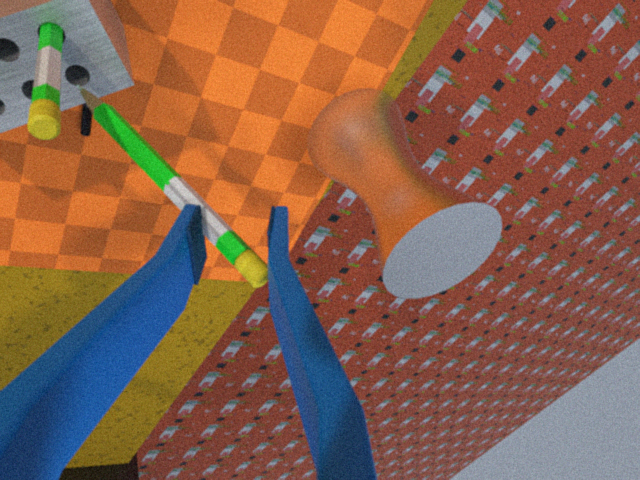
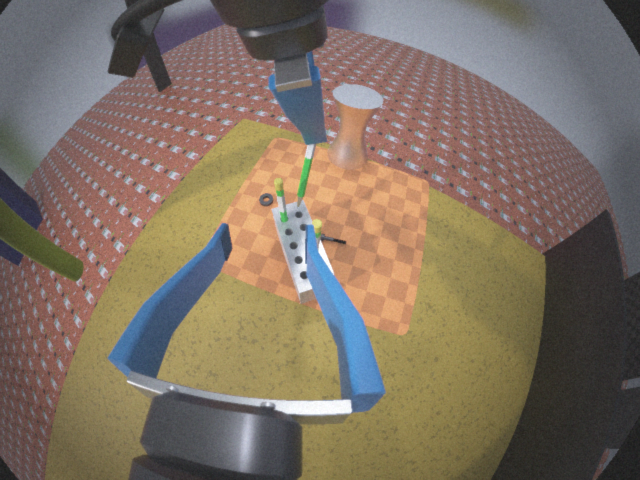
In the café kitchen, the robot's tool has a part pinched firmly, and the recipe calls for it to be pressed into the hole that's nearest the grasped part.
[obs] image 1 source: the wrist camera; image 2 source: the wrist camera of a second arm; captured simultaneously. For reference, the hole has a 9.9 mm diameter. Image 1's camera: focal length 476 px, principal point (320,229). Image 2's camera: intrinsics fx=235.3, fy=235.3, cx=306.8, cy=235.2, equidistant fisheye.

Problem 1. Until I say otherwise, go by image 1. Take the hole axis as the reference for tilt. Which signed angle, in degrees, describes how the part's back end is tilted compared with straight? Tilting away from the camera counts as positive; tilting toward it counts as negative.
+8°
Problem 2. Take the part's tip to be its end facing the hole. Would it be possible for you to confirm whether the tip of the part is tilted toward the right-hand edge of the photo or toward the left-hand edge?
It is tilted toward the left-hand edge.
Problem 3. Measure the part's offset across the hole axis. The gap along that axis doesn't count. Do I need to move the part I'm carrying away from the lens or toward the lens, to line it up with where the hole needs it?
I need to move it away from the lens.
